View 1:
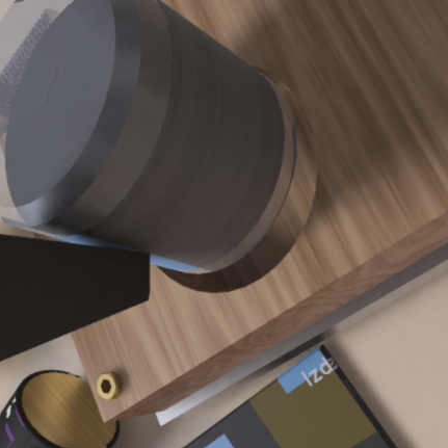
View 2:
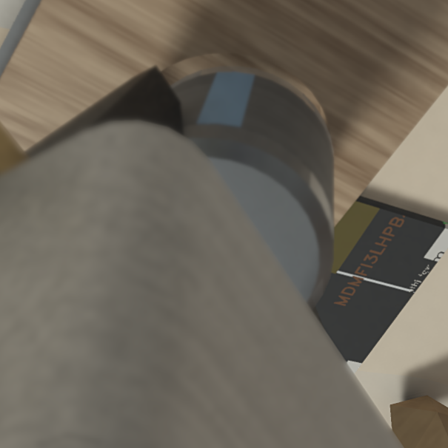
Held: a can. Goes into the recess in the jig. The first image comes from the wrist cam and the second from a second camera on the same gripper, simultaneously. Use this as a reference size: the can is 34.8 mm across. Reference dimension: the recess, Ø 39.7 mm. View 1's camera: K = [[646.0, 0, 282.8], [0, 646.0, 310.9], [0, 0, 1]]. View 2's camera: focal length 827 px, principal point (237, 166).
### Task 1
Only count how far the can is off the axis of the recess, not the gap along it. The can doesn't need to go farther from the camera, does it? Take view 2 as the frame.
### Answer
Yes, it does.
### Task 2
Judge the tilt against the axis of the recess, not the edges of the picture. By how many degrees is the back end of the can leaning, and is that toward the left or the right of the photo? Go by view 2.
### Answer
9°, toward the left.
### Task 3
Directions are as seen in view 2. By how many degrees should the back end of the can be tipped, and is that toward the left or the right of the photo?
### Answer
9°, toward the right.
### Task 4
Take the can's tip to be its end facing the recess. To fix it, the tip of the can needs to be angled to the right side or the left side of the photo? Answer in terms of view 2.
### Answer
It needs to be angled to the left side.
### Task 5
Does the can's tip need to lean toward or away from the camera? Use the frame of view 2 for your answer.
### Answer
It needs to lean toward the camera.
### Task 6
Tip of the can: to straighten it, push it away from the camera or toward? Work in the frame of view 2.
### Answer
Toward
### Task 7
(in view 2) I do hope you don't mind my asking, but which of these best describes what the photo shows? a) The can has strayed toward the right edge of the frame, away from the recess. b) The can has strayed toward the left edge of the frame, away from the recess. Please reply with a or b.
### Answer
a
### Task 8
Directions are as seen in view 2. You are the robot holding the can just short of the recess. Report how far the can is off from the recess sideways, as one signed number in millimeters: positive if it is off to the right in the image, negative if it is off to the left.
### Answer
+2.3 mm
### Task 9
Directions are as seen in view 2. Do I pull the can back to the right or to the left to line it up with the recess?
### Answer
left
